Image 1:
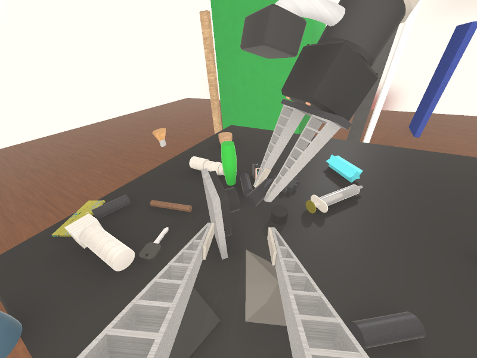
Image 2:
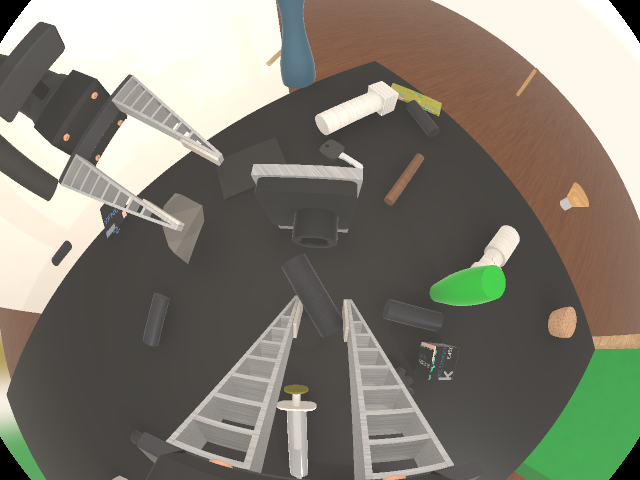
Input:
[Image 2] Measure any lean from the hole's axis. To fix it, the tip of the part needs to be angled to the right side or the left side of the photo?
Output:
It needs to be angled to the right side.
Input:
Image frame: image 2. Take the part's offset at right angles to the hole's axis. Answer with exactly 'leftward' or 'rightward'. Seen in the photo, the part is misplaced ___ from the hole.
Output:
leftward
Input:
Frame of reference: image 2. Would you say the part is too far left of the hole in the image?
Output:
Yes
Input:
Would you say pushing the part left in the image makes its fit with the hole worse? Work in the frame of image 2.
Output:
Yes
